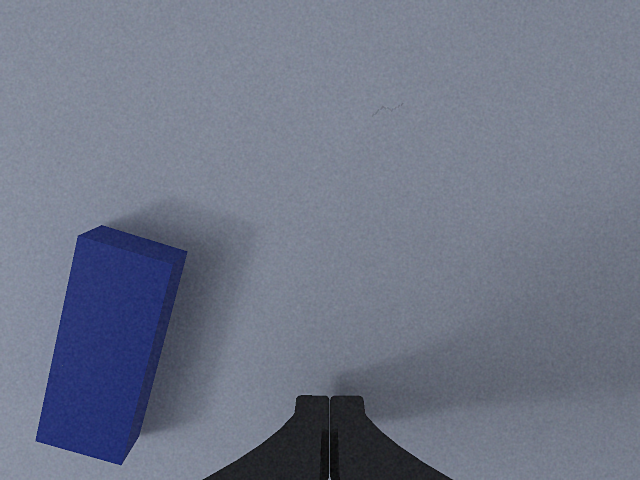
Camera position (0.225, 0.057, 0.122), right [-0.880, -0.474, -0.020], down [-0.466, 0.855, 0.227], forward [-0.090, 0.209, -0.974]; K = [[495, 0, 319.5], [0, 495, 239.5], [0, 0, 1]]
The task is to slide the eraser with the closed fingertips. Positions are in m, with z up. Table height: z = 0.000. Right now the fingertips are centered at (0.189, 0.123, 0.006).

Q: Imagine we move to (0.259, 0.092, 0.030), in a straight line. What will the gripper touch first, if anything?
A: Nothing

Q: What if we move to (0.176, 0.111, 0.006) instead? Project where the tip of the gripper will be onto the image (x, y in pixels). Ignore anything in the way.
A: (397, 405)
